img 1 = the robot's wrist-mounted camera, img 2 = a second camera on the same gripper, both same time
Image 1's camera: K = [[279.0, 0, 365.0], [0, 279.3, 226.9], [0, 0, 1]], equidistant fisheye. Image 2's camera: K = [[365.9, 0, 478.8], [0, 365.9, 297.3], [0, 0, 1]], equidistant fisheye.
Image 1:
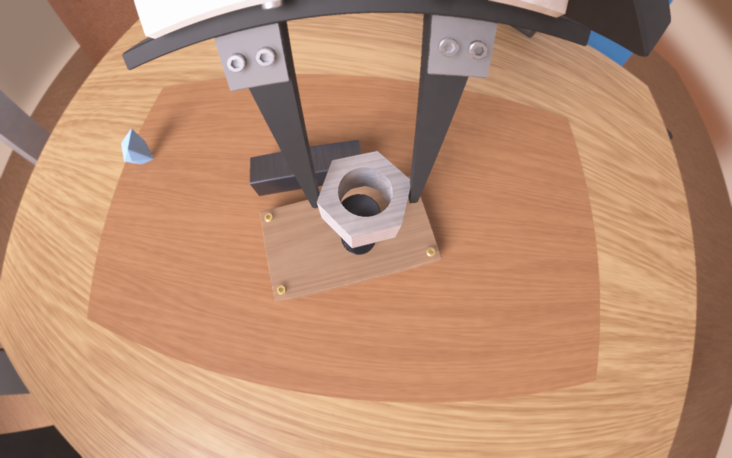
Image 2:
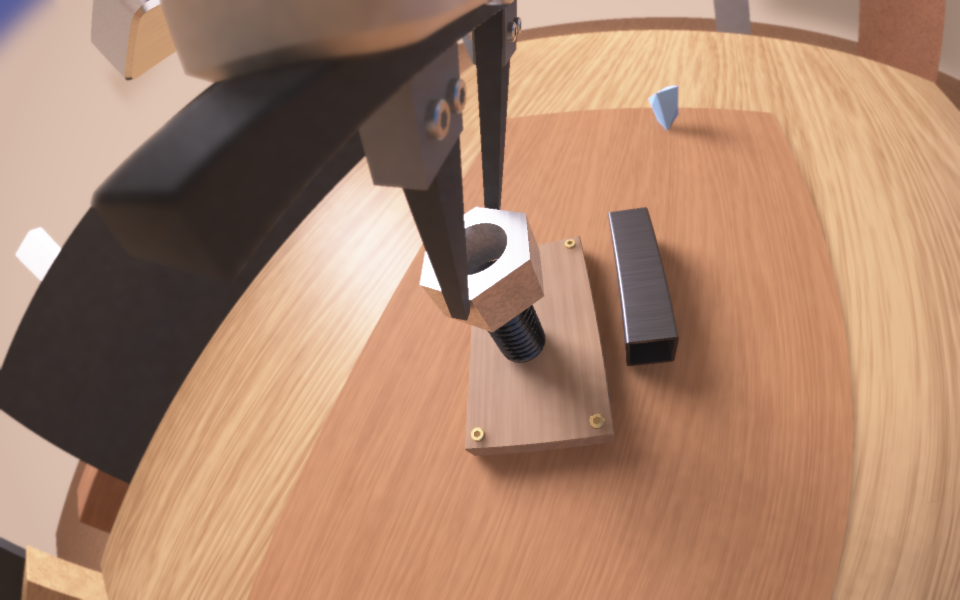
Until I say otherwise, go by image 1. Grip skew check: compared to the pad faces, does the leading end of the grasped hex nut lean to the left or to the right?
left
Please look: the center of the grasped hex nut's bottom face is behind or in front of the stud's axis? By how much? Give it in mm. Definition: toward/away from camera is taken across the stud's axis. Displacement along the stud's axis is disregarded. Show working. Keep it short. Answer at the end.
Image 1: leading end at [363, 207], stud at [358, 213]
Image 2: leading end at [493, 283], stud at [490, 280]
Let g be the gap along the axis, d the offset away from image 1's camera, and s the offset to the right in image 1
s ≈ 2.1 mm
In image 1 it looks 2.6 mm out along the axis: 0.35 g + 0.94 d - 0.02 s = 2.6
In image 2 it looks -1.2 mm out along the axis: 0.7 g - 0.44 d - 0.56 s = -1.2
Solving: g = 1.4 mm, d = 2.3 mm
=> behind, 2.3 mm
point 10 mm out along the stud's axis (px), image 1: [358, 205]
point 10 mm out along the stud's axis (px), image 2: [479, 260]
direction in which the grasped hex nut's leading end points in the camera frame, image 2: [0.36, 0.57, 0.74]
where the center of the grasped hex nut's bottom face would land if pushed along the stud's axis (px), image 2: [494, 286]
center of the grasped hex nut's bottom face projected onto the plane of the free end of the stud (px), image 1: [363, 208]
